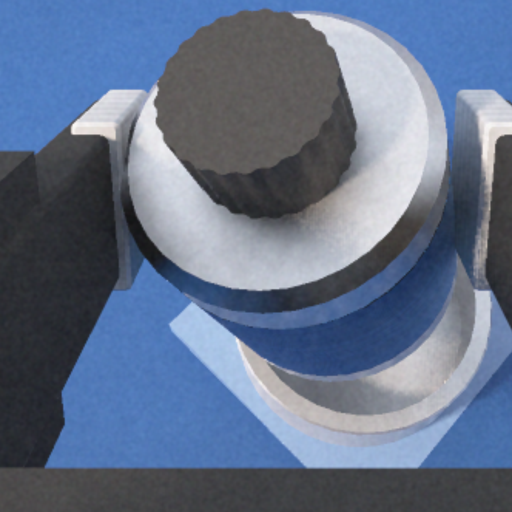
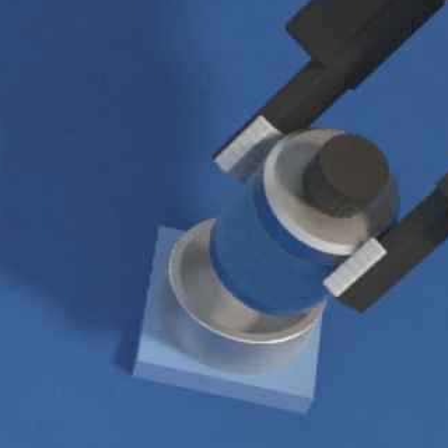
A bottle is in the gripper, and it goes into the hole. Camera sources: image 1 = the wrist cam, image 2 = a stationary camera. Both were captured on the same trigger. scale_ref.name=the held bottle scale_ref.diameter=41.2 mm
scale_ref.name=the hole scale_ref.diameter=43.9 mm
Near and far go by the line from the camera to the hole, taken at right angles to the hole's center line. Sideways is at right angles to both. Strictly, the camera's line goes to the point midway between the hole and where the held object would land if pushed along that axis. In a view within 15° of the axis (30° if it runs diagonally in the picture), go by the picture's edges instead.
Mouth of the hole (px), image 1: (361, 295)
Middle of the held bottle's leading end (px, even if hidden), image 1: (337, 260)
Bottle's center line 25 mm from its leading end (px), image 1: (307, 204)
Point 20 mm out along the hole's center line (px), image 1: (369, 259)
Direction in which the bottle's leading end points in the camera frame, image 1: [0.21, 0.46, 0.86]
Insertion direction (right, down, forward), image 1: [0.00, 0.48, 0.88]
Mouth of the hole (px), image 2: (248, 277)
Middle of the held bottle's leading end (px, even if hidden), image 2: (270, 258)
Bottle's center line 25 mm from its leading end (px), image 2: (305, 219)
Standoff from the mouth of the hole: 16 mm
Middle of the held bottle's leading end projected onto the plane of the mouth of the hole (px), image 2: (256, 290)
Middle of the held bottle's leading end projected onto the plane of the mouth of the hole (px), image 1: (333, 289)

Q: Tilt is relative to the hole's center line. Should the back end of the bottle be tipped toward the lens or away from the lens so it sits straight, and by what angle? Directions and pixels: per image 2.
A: Away from the lens, 6°

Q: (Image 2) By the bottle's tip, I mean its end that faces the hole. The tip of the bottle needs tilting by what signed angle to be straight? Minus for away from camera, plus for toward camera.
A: +6°

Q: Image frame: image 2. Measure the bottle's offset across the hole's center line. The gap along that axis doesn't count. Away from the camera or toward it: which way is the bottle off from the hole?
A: toward

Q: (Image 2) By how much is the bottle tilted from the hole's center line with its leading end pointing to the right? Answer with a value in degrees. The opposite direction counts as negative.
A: -11
